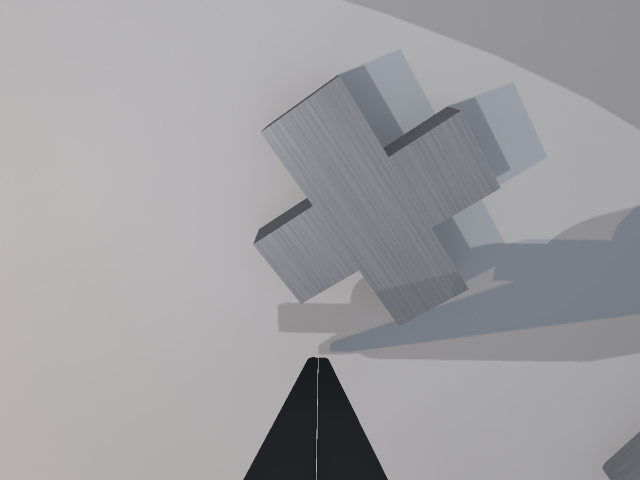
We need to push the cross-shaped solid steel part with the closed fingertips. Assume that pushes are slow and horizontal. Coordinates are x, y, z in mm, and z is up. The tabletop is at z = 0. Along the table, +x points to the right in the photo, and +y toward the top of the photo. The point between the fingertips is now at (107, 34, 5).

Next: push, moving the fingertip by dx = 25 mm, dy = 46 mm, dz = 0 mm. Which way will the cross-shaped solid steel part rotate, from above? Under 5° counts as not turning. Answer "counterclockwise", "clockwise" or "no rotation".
counterclockwise

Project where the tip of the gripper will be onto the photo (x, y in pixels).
(394, 248)

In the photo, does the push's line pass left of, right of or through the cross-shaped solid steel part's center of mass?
Right of it
